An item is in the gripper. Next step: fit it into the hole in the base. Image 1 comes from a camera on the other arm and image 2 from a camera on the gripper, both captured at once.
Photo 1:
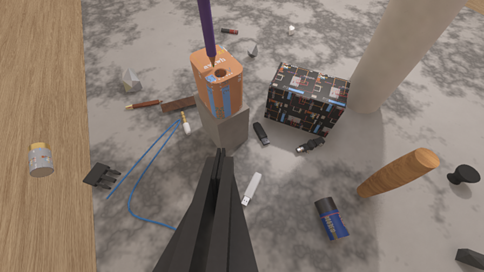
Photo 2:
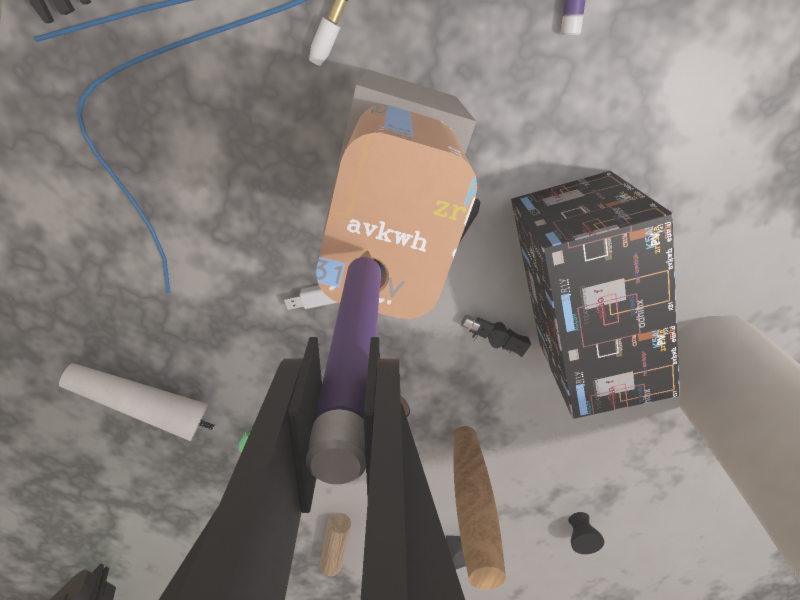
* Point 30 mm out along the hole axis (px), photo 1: [217, 48]
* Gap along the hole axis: 2.0 mm
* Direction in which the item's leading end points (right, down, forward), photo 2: [0.00, -0.47, 0.88]
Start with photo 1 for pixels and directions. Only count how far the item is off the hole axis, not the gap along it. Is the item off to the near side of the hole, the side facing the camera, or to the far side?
far
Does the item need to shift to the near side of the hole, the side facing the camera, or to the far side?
near
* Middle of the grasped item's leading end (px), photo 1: [213, 67]
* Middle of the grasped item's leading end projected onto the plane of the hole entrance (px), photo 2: [367, 249]
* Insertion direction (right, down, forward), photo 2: [0.00, -0.48, 0.88]
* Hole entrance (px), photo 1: [220, 72]
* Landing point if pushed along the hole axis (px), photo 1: [213, 68]
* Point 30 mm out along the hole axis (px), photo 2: [361, 319]
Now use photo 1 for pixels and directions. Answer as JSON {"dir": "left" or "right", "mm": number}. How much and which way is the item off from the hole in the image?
{"dir": "left", "mm": 6.4}
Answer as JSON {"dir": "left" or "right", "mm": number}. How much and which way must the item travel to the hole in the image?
{"dir": "right", "mm": 6.4}
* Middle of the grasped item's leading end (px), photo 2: [367, 252]
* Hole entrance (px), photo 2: [367, 276]
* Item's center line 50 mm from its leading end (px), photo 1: [206, 21]
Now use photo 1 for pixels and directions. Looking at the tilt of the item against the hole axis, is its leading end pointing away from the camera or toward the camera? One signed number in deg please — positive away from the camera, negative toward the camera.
-1
